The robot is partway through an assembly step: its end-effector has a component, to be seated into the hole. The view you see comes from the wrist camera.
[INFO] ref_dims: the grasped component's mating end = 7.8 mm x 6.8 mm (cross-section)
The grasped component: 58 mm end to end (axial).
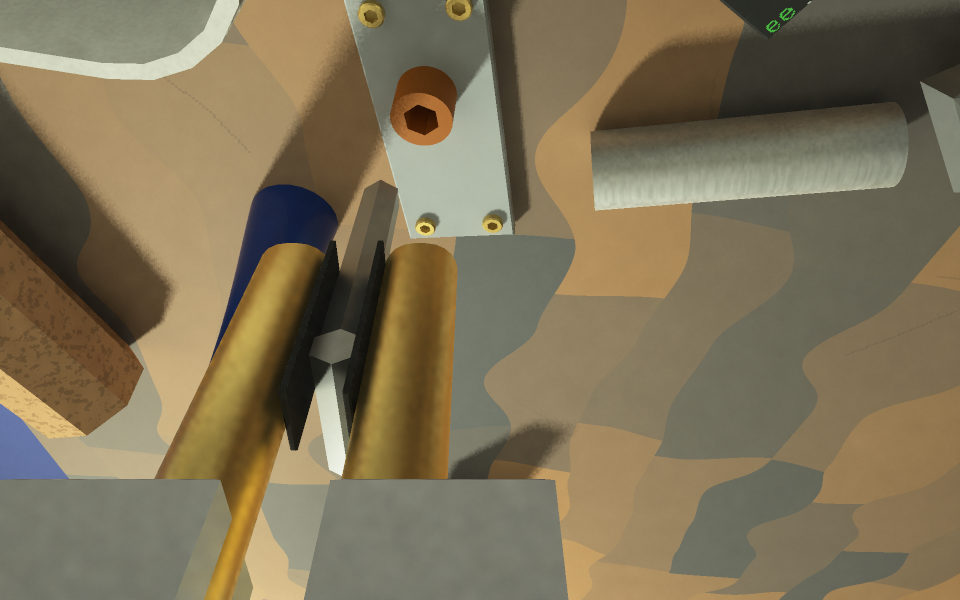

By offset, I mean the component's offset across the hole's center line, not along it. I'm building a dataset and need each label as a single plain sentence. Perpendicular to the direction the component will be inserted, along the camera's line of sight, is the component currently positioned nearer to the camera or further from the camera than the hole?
It is positioned further from the camera.
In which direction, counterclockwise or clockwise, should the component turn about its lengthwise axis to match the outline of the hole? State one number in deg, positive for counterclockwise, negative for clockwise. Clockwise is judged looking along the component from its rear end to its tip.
7
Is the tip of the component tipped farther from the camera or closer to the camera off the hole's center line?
Farther
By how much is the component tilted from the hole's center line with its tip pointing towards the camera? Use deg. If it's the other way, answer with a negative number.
-16
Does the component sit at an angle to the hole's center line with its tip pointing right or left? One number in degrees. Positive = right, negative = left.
0
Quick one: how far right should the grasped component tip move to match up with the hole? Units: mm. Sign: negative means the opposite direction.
4.6
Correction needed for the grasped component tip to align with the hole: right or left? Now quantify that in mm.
Right, 4.6 mm
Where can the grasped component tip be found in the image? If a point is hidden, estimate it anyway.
[382, 196]
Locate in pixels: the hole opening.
[421, 120]
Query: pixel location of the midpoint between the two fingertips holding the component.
[359, 266]
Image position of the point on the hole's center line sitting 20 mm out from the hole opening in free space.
[409, 179]
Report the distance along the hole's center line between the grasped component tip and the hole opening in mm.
22.6 mm
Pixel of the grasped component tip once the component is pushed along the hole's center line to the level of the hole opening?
[398, 128]
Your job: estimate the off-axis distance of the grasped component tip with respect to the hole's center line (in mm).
6.0 mm
